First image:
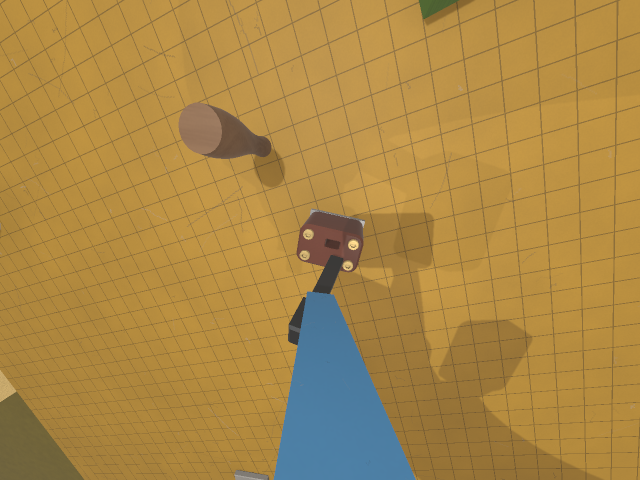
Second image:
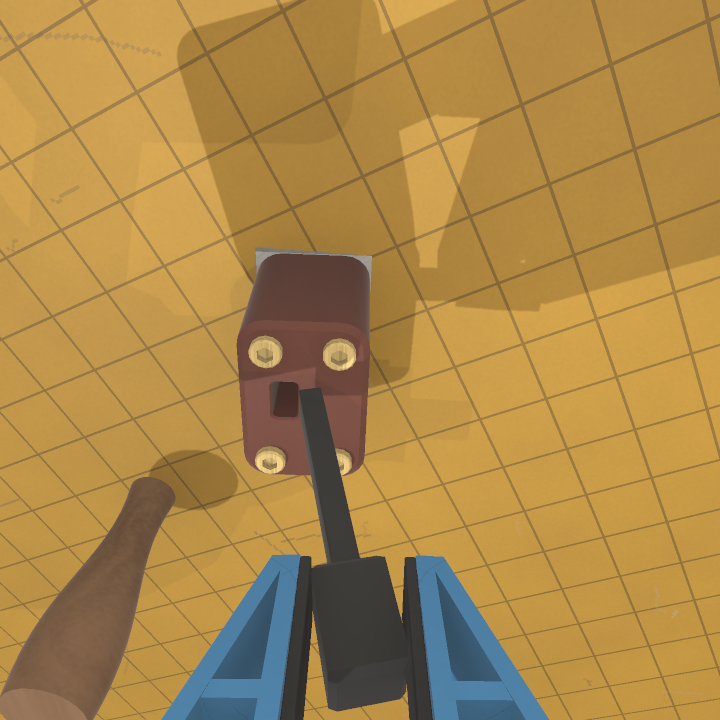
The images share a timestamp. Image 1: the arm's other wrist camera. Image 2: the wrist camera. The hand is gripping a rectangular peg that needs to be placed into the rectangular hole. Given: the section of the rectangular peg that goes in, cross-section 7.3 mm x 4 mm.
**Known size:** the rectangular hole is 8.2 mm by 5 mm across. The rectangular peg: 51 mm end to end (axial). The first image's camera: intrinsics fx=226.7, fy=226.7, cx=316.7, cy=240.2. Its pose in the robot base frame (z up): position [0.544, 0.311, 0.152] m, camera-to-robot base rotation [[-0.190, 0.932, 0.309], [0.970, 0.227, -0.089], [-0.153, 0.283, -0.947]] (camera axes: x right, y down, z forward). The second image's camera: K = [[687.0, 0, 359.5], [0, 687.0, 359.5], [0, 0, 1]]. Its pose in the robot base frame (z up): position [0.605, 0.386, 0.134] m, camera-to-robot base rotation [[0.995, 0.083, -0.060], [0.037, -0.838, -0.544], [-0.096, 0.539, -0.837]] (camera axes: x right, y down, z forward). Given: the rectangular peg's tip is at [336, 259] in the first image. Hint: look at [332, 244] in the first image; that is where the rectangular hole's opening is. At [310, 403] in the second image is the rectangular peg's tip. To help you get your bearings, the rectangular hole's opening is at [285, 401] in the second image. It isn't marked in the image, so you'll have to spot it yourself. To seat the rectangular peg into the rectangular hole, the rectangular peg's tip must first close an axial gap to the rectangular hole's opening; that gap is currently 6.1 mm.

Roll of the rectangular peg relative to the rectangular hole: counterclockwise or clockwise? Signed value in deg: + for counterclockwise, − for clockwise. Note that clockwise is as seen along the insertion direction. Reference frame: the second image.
+2

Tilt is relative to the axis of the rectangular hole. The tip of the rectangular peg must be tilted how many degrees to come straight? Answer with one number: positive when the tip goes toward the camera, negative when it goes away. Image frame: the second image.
-6°

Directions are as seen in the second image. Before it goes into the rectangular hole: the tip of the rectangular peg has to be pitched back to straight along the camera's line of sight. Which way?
Away from the lens

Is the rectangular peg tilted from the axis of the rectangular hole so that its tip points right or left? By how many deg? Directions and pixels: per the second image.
left, 13°

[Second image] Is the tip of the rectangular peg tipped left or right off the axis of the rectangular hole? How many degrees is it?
left, 13°

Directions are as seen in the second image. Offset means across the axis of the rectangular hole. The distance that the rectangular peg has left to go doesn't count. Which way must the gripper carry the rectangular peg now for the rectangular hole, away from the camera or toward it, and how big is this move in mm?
Away from the camera, 5 mm.

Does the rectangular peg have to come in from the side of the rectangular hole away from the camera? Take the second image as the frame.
No

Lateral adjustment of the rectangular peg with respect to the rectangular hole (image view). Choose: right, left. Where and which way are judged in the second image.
Left

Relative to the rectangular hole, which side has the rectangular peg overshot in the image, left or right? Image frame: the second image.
Right
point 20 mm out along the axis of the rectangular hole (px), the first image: [327, 260]
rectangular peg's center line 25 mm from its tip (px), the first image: [322, 290]
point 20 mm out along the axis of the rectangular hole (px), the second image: [272, 473]
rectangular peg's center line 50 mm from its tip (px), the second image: [368, 683]
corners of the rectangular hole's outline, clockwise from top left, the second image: [271, 382], [298, 383], [298, 418], [272, 417]
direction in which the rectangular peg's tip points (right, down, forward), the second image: [-0.20, -0.65, 0.74]
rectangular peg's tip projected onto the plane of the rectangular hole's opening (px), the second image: [312, 383]
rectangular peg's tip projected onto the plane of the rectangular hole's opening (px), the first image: [337, 254]
